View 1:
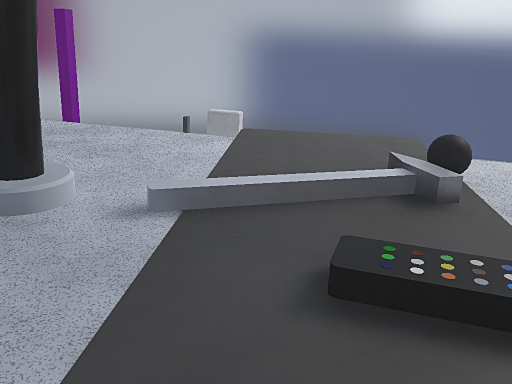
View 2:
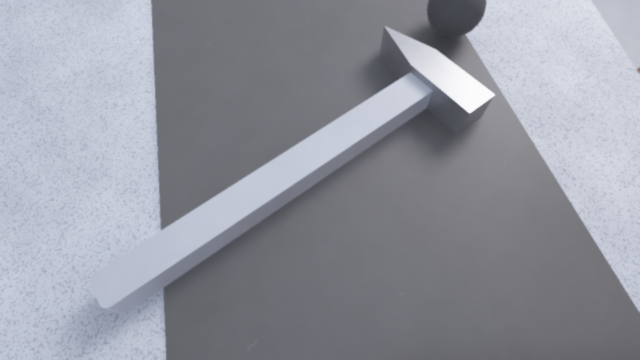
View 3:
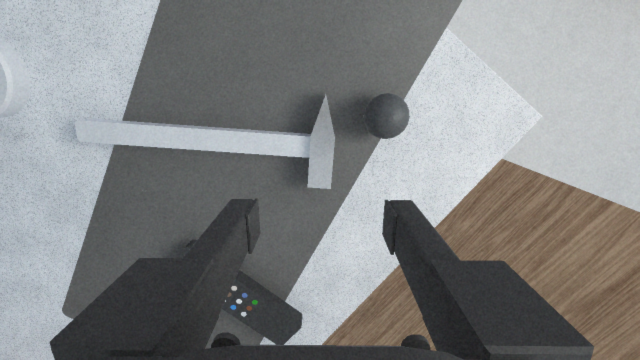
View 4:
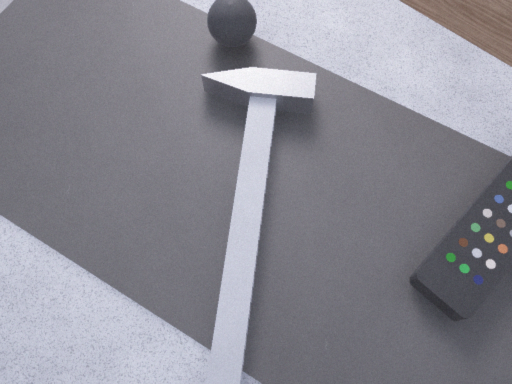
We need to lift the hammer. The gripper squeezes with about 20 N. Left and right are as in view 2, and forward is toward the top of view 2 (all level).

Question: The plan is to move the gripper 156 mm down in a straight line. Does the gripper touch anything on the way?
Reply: No.
